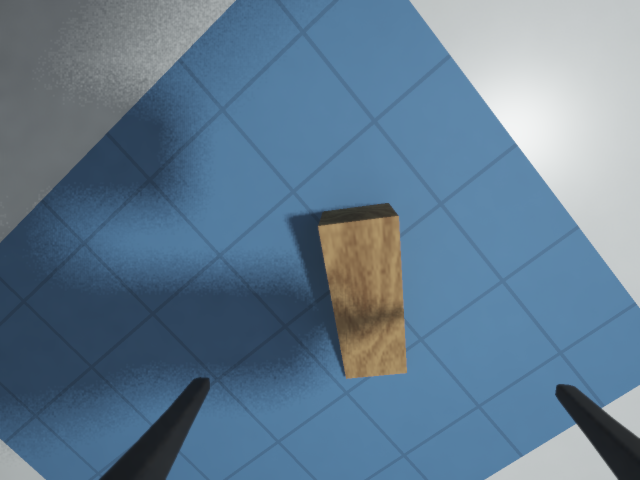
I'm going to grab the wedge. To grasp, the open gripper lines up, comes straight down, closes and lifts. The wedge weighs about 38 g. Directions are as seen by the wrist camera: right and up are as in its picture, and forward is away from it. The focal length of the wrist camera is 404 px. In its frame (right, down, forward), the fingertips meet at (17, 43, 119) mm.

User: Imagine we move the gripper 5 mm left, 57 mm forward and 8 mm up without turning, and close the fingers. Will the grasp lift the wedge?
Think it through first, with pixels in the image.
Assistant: Open fingertips: (233, 319) and (465, 321)
Their height above the table: 37 mm
Way in: clear.
Between the pads: nothing. They close 14 mm short of it.
Answer: No.

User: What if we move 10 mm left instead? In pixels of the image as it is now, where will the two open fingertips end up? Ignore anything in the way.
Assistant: (177, 383) and (521, 390)

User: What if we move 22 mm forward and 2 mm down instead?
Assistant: (227, 365) and (517, 370)
